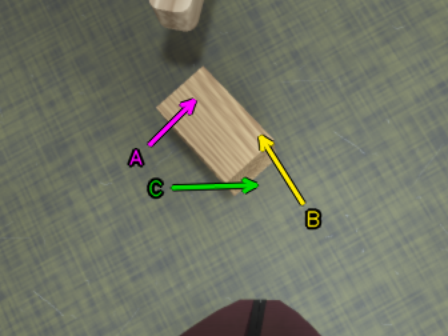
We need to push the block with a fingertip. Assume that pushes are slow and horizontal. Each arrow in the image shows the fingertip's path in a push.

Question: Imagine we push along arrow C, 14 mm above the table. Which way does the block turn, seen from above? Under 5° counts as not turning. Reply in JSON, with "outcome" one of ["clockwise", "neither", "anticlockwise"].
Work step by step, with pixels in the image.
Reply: The push goes from (173, 187) to (255, 185).
In the image, it goes mostly right.
The center of mass is at (219, 134).
The push's line passes below the center of mass.
Pushing right, below the center of mass, turns it counterclockwise.
Answer: {"outcome": "anticlockwise"}
